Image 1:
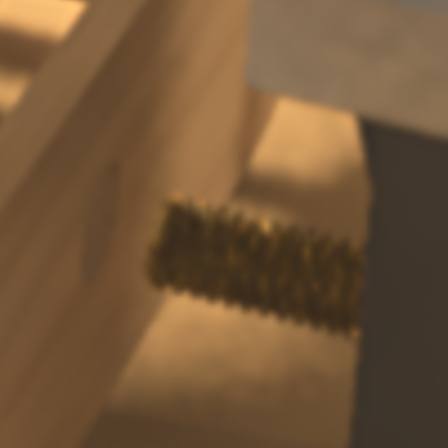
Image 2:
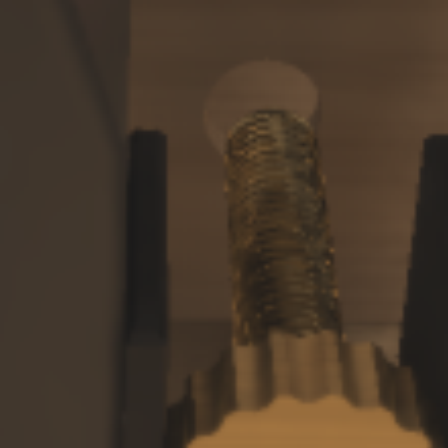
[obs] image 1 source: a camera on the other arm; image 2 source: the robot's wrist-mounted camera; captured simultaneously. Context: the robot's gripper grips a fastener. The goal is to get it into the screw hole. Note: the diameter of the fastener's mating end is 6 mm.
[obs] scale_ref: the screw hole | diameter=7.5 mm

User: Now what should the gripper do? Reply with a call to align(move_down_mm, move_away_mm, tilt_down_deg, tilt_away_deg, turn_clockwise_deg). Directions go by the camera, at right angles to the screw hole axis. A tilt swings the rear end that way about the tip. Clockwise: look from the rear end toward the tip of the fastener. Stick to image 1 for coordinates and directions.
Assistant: align(-0.2, -0.6, 0, 0, 0)
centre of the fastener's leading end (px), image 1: (160, 240)
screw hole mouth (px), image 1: (101, 222)
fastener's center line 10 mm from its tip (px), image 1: (323, 282)
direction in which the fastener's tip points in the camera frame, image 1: [-0.90, -0.18, 0.39]
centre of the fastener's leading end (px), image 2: (271, 148)
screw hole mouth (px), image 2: (262, 114)
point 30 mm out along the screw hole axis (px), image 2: (287, 382)
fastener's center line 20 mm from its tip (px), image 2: (287, 323)
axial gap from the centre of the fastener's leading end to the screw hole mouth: 3.6 mm
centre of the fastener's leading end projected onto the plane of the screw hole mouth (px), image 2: (268, 121)
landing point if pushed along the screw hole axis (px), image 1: (103, 226)
